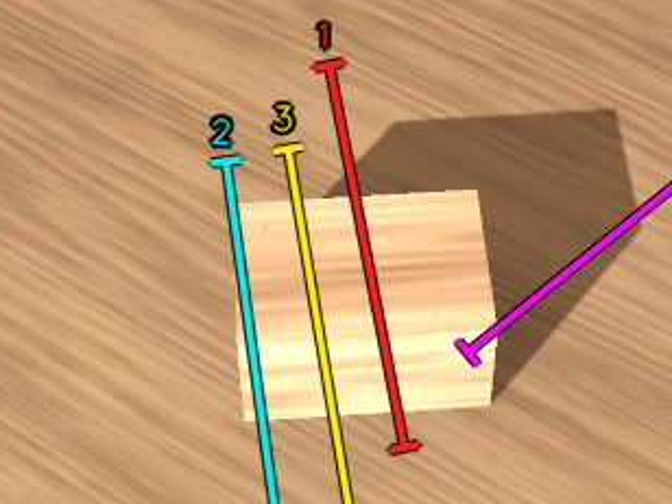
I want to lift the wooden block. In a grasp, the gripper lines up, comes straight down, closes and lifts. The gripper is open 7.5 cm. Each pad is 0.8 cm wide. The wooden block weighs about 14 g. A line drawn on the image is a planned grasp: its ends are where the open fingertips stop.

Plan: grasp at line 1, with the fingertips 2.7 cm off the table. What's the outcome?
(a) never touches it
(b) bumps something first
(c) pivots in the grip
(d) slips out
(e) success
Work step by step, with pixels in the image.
Open fingertips: (329, 65) and (404, 447)
Way in: clear.
Between the pads: nothing. They close 0.5 cm short of it.
Answer: a
